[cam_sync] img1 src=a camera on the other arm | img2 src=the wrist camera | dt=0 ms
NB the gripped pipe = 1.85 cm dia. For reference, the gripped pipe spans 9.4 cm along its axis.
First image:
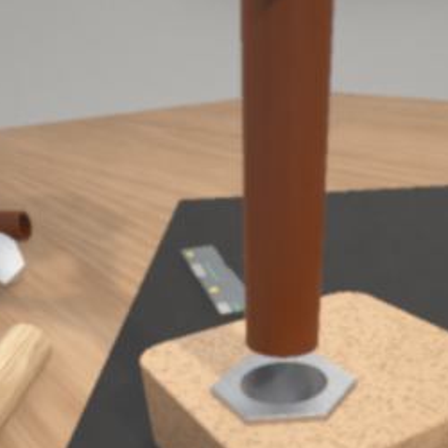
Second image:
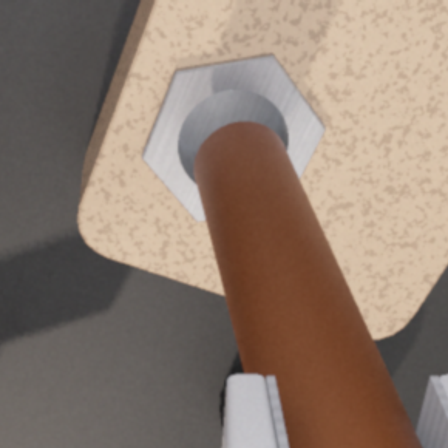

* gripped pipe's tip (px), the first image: [282, 342]
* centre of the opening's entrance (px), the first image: [283, 381]
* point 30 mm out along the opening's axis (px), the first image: [277, 270]
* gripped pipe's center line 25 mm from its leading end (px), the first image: [283, 243]
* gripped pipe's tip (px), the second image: [240, 166]
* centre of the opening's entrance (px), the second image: [233, 144]
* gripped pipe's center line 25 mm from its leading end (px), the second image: [262, 229]
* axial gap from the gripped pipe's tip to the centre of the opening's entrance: 1.1 cm
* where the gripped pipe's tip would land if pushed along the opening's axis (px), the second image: [235, 143]
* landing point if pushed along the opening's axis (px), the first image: [284, 380]
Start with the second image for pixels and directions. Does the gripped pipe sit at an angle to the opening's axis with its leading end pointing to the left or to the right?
left
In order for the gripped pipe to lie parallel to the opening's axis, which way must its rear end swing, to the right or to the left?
left
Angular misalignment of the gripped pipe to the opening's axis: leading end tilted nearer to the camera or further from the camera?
nearer
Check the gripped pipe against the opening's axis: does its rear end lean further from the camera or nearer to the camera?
further
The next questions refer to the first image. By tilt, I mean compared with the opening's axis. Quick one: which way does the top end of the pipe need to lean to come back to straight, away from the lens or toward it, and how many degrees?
Toward the lens, 2°
